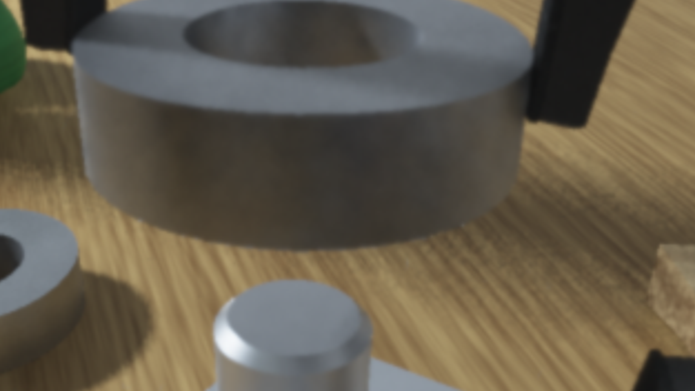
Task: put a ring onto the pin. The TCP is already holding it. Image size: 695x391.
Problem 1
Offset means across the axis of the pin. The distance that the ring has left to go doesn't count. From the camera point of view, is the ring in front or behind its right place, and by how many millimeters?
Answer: Behind, 3 mm
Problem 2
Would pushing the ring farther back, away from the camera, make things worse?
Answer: Yes
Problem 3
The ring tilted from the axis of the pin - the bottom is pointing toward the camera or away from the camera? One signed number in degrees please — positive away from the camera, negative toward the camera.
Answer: 0.0
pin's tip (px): [293, 315]
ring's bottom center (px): [301, 144]
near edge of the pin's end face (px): [292, 355]
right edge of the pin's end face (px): [360, 316]
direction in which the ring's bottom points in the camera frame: [0.01, 0.76, 0.65]
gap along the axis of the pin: 27 mm
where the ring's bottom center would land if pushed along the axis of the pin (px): [299, 304]
